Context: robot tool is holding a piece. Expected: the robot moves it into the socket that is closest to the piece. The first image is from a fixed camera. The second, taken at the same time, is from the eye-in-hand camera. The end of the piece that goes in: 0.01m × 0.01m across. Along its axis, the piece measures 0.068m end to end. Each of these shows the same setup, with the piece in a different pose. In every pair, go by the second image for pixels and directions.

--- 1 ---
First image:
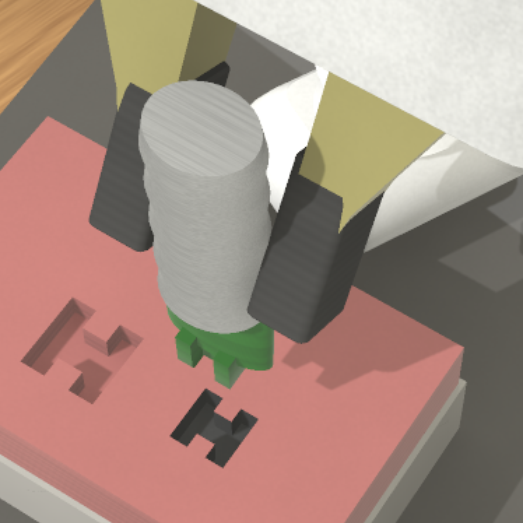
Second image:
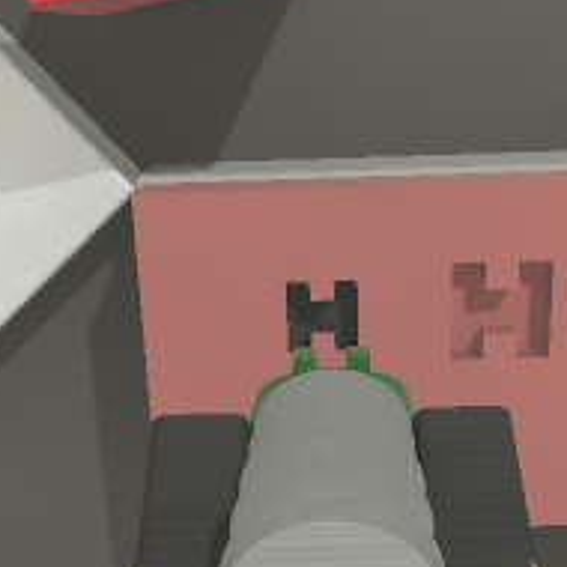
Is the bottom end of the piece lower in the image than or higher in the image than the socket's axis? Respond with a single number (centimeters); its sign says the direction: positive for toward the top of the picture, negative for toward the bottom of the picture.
-0.47
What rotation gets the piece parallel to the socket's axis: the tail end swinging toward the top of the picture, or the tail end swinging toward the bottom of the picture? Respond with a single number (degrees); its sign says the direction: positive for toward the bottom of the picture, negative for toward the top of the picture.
+2
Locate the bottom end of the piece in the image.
[332, 381]

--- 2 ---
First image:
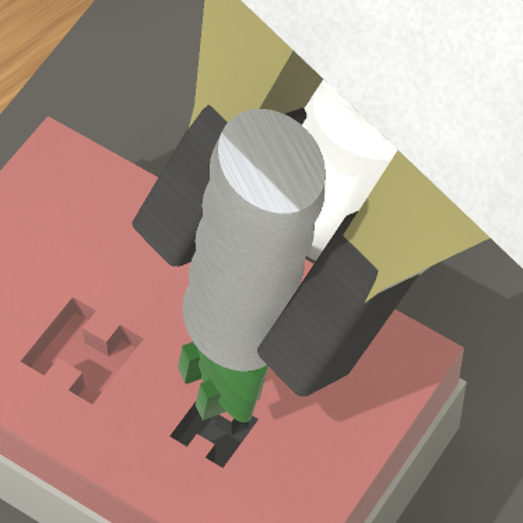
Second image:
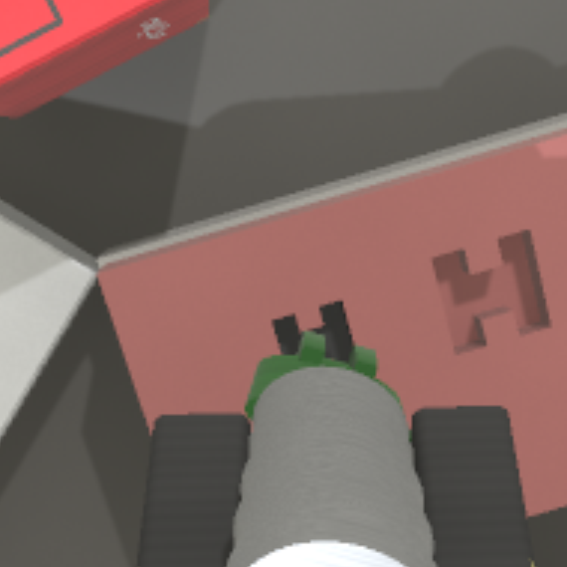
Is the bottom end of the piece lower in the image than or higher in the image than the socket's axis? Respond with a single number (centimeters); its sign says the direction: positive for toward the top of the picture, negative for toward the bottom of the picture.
-0.17
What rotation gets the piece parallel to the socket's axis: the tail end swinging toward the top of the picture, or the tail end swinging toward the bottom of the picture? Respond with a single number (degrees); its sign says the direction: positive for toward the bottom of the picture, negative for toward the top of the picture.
-5
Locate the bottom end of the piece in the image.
[329, 373]

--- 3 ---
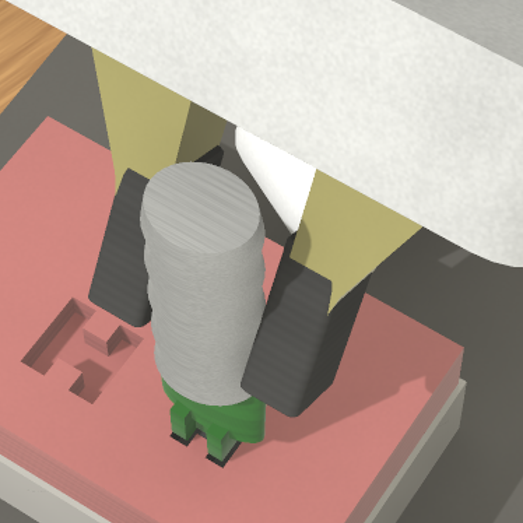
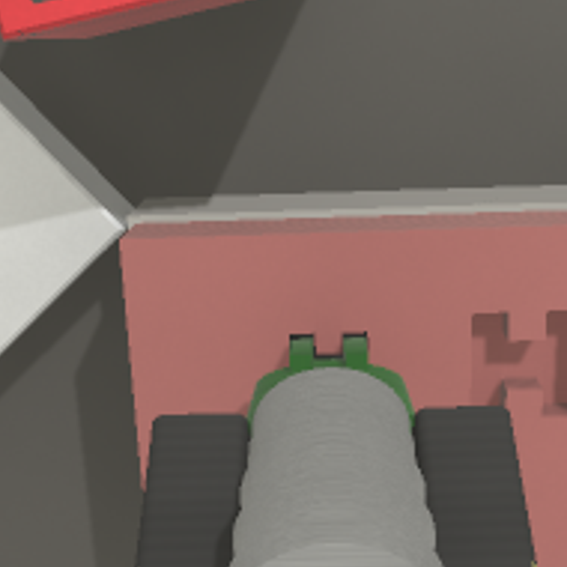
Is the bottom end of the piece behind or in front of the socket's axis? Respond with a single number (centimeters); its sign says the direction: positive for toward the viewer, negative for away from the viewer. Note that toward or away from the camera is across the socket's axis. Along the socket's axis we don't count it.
0.00
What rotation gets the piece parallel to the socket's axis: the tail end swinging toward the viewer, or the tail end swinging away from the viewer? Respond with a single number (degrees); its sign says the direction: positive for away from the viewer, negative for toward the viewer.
0
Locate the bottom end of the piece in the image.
[329, 373]
